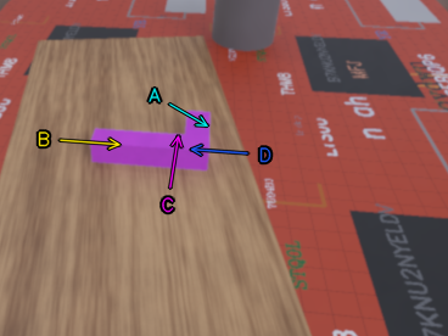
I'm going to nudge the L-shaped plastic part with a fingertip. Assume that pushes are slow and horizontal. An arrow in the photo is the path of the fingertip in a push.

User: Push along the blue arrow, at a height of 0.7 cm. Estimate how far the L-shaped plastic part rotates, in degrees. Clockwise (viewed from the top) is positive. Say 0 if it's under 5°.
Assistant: 0
